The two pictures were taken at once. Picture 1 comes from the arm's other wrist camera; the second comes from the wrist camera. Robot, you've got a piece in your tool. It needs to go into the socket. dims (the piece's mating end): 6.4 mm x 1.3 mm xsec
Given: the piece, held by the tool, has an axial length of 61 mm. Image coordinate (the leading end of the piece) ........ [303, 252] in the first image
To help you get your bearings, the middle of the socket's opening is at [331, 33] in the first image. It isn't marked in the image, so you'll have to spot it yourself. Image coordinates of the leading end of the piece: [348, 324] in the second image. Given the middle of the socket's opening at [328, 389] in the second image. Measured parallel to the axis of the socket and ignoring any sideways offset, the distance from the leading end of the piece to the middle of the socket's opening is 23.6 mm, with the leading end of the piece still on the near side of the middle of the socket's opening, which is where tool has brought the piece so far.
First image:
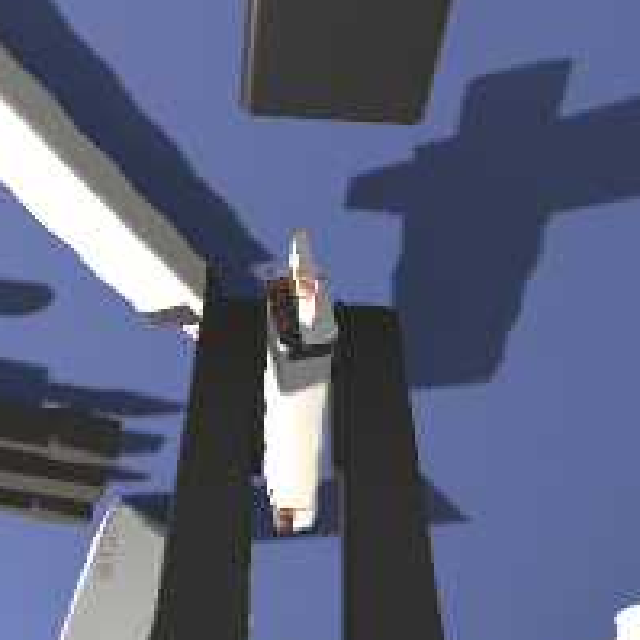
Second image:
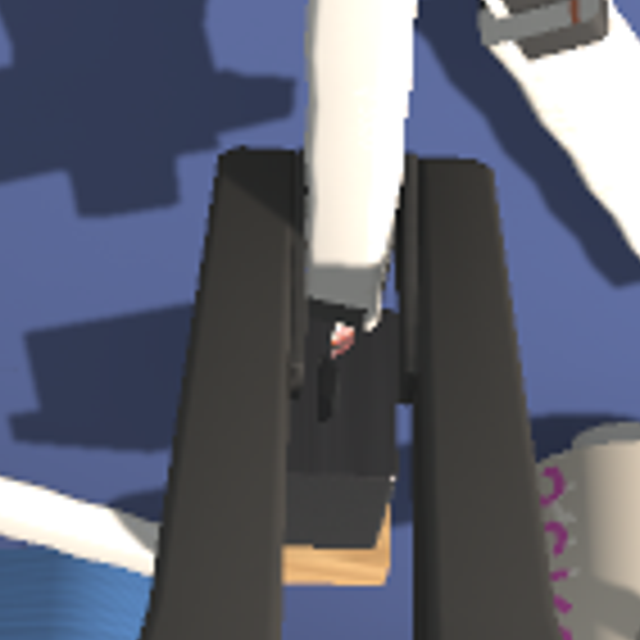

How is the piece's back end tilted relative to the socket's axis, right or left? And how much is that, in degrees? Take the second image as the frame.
Left, 3°
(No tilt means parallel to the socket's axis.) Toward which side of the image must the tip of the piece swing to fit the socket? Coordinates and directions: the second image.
Left
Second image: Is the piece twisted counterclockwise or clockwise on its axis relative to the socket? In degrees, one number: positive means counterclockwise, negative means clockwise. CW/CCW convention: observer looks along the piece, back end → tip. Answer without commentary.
-12
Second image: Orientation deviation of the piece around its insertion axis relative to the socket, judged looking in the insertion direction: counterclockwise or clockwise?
clockwise
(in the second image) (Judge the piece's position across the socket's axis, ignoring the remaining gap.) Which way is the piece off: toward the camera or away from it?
Toward the camera, 4 mm.
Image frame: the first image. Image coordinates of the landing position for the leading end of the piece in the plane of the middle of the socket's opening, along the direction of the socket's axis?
[330, 74]
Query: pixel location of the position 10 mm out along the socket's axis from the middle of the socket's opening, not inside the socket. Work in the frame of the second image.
[336, 345]
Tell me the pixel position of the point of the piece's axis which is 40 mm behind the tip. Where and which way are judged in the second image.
[362, 39]
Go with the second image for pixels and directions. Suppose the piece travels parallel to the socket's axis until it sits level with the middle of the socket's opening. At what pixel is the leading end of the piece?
[328, 431]
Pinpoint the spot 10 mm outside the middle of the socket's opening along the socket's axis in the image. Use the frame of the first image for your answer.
[318, 117]
